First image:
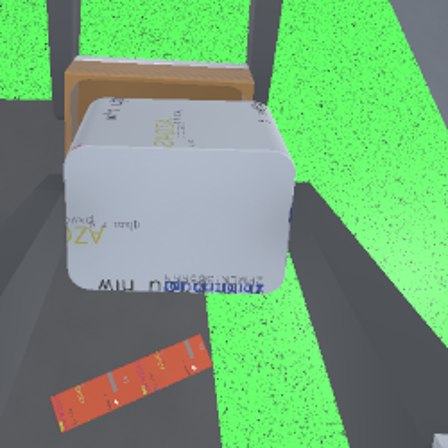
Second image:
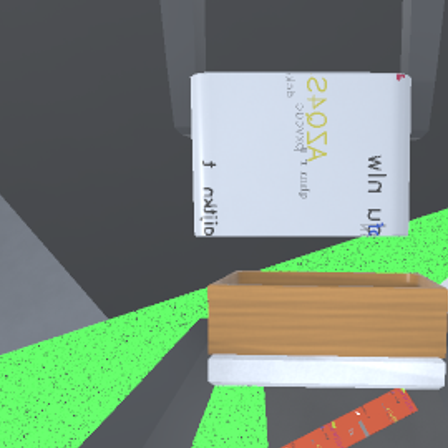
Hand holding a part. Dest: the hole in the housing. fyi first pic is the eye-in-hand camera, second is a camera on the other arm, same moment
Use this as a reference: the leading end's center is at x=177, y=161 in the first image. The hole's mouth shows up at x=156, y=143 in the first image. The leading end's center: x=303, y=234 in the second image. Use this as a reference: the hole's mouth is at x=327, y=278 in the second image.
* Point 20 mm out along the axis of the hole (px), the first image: x=153, y=167
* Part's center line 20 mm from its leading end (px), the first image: x=177, y=189
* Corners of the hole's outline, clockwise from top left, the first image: x=69, y=78, x=248, y=87, x=237, y=204, x=70, y=195
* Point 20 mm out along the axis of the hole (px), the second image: x=328, y=207
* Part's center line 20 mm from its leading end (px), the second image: x=302, y=163
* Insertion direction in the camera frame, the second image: [-0.01, 0.99, 0.12]
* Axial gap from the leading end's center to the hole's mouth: 12.2 mm
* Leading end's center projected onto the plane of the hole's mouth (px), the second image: x=302, y=277
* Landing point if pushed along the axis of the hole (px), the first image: x=178, y=147
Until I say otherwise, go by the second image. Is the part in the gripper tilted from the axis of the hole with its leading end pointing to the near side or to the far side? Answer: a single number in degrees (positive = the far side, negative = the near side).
0
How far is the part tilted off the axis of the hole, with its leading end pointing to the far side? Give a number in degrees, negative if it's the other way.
0
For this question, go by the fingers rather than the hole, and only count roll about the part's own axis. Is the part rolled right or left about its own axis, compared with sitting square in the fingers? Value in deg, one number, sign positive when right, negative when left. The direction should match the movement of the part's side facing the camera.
0
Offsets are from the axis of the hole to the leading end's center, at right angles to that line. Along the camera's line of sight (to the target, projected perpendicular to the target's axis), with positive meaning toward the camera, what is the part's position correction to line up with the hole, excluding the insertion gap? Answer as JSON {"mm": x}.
{"mm": 1.1}
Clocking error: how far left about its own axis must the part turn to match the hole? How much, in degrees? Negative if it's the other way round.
1
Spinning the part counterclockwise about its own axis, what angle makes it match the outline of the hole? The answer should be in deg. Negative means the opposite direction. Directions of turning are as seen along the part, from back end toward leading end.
-1
